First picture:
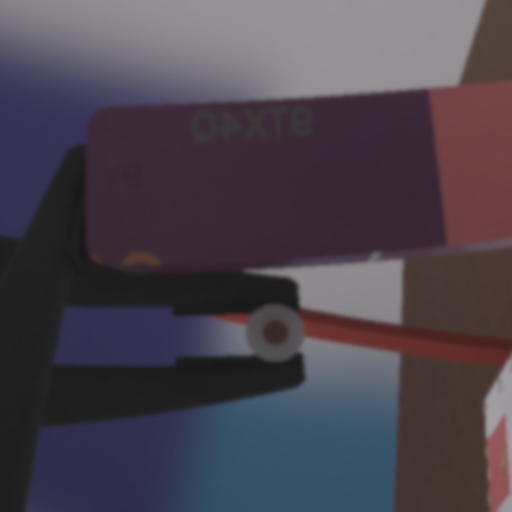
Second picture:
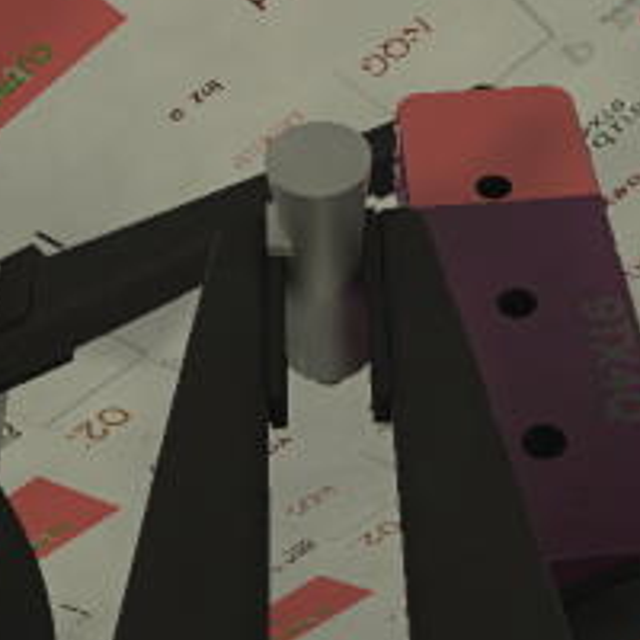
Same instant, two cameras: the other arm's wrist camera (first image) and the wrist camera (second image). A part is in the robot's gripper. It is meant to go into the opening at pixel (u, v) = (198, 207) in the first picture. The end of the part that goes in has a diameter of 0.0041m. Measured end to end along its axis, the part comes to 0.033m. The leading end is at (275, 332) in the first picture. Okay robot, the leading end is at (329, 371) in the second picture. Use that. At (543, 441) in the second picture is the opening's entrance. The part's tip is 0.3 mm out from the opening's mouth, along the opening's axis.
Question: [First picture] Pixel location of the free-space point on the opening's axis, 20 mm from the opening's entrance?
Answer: (213, 223)
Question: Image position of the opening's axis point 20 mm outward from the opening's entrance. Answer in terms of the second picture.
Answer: (561, 310)
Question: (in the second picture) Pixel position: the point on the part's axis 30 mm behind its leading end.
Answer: (319, 177)
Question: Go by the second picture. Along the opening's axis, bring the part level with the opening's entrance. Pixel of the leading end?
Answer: (329, 372)
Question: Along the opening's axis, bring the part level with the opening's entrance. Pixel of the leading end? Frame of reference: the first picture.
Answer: (275, 332)
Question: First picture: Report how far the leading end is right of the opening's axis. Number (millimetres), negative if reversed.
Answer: 13
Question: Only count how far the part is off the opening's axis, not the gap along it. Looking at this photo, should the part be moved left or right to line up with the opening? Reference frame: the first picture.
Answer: It should be moved left.
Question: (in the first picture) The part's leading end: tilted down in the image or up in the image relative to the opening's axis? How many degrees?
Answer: Up, 1°
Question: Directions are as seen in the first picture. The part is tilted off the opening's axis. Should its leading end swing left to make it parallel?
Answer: Yes
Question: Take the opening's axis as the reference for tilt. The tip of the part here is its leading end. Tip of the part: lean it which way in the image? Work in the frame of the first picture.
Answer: Left
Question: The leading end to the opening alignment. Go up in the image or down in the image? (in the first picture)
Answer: Up
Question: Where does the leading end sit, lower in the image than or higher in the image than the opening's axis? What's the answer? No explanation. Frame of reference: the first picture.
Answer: Lower
